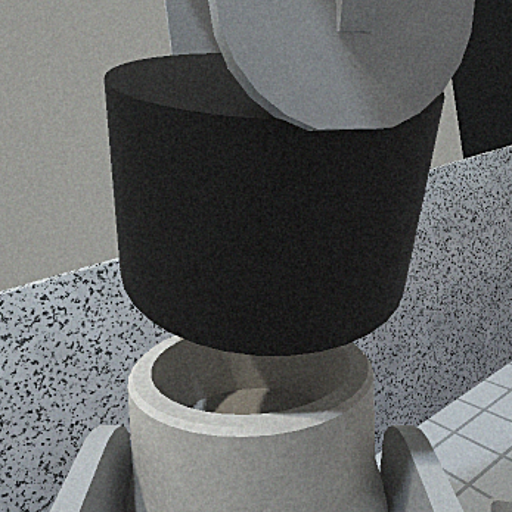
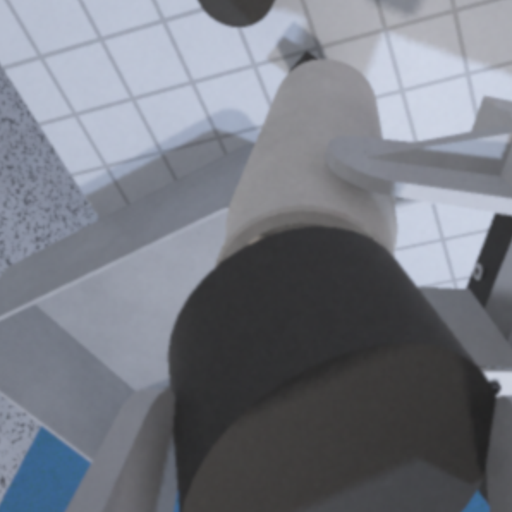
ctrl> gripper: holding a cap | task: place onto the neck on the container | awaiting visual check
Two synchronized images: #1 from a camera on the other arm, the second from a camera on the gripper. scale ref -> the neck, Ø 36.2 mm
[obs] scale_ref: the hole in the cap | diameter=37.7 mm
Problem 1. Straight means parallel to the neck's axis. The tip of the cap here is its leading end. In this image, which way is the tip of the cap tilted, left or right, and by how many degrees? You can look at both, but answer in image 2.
Left, 20 degrees
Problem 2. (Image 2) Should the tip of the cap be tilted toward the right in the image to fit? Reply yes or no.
yes
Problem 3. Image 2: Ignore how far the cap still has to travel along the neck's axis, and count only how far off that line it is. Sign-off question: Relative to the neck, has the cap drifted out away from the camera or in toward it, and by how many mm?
In toward the camera, 2.4 mm
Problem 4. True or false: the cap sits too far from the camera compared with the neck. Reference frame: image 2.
False
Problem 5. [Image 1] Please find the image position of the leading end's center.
(262, 258)
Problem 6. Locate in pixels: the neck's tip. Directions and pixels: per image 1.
(250, 360)
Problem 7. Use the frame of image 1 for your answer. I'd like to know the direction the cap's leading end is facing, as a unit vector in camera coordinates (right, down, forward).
[-0.05, 0.91, 0.41]
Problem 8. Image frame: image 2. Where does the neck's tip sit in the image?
(305, 289)
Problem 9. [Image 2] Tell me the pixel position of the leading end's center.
(297, 335)
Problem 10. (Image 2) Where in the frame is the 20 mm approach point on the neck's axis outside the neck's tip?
(297, 368)
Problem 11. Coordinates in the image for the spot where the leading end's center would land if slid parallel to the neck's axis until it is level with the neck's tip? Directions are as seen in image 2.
(304, 279)
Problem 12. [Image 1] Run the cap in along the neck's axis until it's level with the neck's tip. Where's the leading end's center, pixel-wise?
(266, 357)
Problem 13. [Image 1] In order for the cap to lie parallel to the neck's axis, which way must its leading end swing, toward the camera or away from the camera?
toward
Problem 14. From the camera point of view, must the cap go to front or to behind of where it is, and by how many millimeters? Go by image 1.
To front, 0.7 mm
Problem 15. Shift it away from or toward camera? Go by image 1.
Toward
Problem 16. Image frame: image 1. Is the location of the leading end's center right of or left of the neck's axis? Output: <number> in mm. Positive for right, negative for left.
2.4
